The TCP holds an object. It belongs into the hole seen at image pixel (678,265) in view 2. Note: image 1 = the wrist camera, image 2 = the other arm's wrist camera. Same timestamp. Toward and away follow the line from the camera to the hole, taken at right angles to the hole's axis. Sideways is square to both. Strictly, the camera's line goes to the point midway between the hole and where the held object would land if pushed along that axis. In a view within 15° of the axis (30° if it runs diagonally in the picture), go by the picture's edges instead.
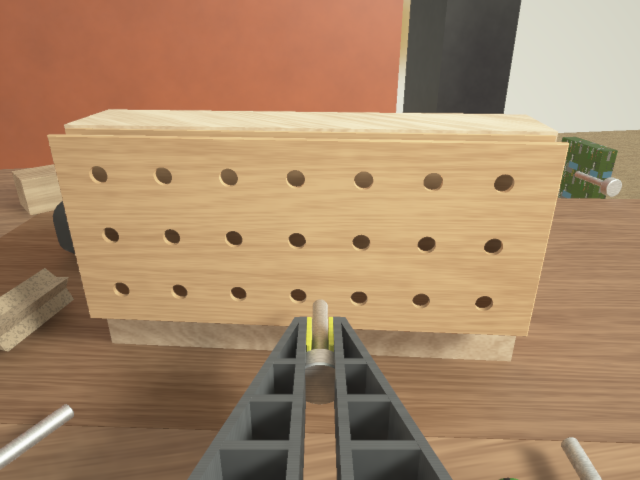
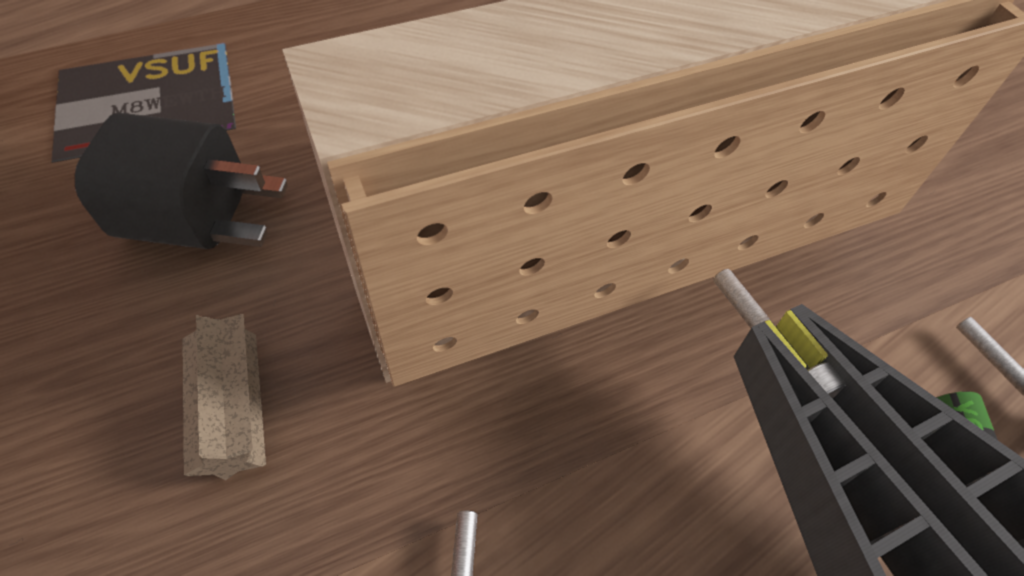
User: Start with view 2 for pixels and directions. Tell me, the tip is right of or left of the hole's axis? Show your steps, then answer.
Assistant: Tip at [720, 274], hole at [678, 265]
Gap along the axis ≈ 7.5 mm
Pushed straight in, it lands at [707, 254]
Its miss has a component of 29.8 px right
Scale that way ≈ 3.58 px/mm
Offset = 29.8 / 3.58 = 8.3 mm
Answer: right

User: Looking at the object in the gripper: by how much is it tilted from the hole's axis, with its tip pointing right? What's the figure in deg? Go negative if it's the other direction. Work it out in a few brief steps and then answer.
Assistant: Tip at [720, 274]
10 mm back along its center line: [742, 301]
If it were straight, that would be at [739, 302]
The difference has a component of 2.5 px right
At about 3.76 px/mm, that's 2.5 / 3.76 = 0.7 mm
Its rear end leans asin(0.7 / 10) = 4° that way, so its tip points left
Answer: -4

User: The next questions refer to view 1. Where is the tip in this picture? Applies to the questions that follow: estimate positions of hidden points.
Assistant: [320, 305]

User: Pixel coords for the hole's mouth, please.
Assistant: [298, 296]

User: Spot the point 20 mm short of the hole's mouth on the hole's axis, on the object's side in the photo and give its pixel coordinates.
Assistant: [291, 326]

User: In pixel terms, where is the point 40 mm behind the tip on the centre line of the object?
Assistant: [320, 377]

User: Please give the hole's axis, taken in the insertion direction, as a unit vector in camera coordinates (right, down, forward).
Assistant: [0.07, -0.41, 0.91]

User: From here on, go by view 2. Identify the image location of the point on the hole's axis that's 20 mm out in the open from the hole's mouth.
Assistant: [715, 322]

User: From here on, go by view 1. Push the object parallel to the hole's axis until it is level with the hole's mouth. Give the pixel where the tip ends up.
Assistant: [321, 294]
